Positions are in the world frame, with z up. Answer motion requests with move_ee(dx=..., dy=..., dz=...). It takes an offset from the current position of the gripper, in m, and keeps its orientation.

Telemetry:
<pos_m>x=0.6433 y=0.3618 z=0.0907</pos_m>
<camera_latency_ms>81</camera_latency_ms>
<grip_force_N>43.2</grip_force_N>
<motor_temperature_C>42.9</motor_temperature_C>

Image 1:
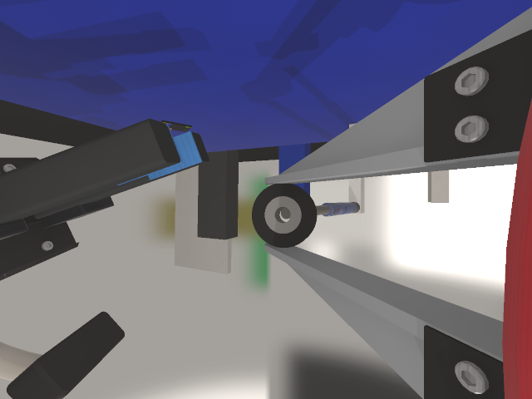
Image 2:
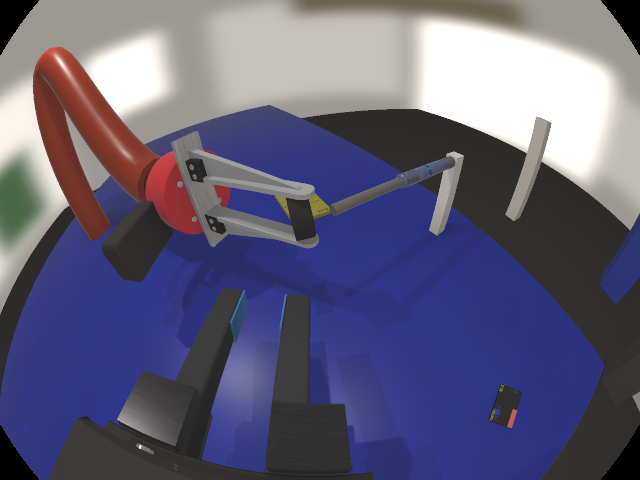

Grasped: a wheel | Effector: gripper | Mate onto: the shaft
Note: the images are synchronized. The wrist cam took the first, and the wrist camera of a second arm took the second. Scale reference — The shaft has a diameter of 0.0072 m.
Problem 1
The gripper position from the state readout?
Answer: x=0.6433 y=0.3618 z=0.0907
